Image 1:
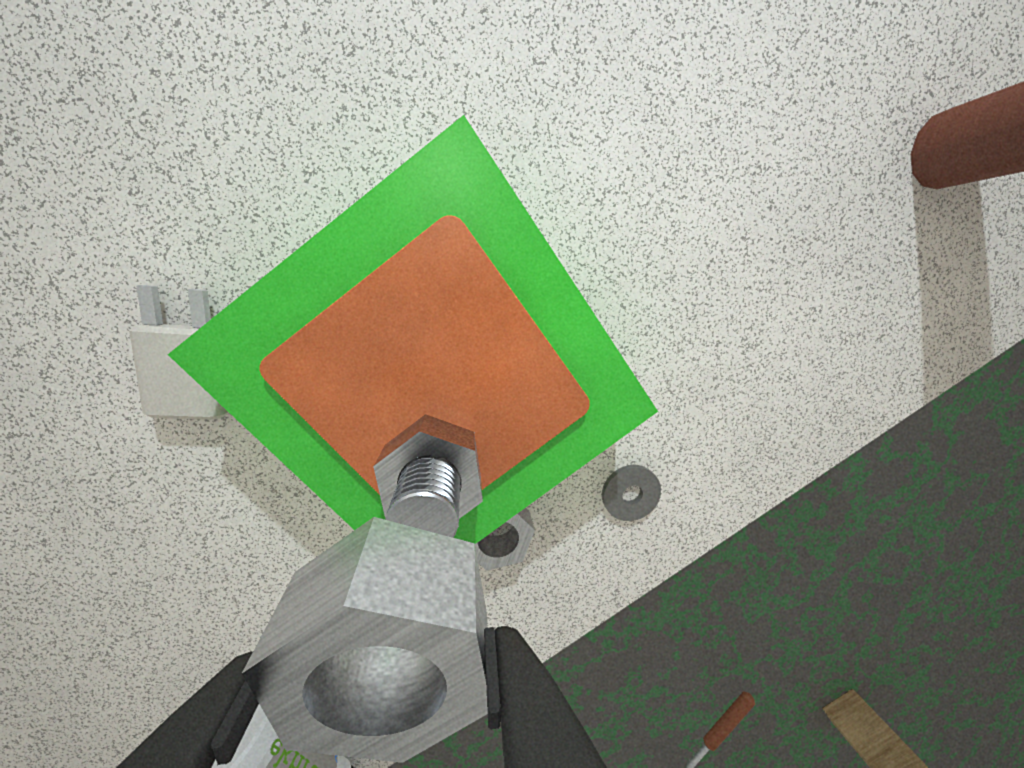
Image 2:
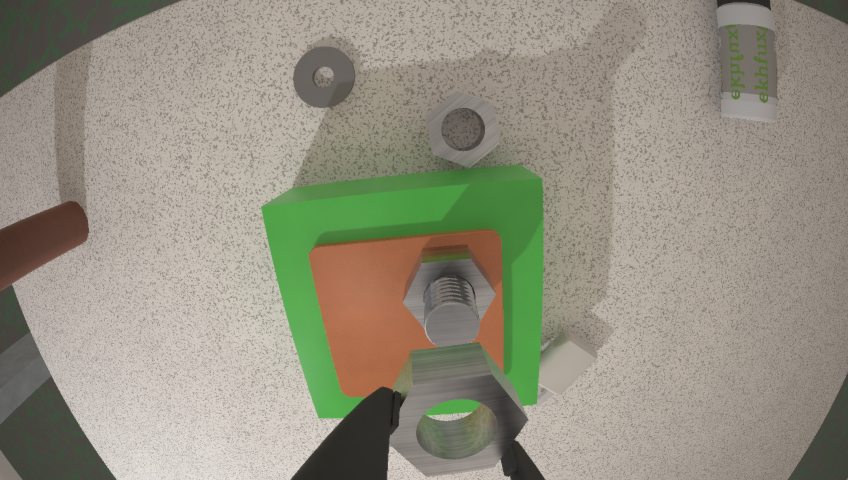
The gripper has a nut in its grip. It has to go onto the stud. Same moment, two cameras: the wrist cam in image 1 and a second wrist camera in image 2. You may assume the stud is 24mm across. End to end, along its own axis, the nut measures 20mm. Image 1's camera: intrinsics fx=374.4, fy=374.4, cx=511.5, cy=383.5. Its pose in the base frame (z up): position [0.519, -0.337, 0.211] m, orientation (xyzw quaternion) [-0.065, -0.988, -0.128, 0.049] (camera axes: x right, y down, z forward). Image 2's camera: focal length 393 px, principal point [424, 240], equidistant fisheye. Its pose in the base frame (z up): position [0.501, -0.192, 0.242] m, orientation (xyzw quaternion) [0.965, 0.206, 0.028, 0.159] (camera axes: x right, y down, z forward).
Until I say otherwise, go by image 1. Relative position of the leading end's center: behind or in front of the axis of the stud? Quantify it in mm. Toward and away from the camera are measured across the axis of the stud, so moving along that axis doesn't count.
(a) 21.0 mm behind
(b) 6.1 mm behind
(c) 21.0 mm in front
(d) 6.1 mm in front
d

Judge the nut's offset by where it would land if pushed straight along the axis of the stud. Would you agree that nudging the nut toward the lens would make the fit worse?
Yes

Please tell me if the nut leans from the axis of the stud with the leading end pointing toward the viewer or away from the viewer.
toward

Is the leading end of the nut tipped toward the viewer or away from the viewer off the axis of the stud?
toward

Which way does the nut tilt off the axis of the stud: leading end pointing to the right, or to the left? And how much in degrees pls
left, 1.3°

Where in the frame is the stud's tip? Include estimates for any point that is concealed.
[421, 525]

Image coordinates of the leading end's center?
[397, 593]

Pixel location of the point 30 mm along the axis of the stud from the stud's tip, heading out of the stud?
[406, 600]

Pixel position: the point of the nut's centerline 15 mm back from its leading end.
[383, 662]

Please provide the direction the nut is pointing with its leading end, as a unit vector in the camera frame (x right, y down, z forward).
[-0.11, -0.36, 0.93]

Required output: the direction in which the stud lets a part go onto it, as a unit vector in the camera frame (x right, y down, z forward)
[-0.11, -0.25, 0.96]

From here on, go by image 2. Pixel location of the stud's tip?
[452, 327]

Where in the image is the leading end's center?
[449, 393]

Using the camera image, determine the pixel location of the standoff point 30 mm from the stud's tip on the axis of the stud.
[456, 372]

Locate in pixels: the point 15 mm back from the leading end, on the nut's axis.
[454, 420]

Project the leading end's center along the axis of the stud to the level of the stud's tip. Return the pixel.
[446, 340]

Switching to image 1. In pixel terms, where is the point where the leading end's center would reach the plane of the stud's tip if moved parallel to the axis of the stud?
[417, 507]
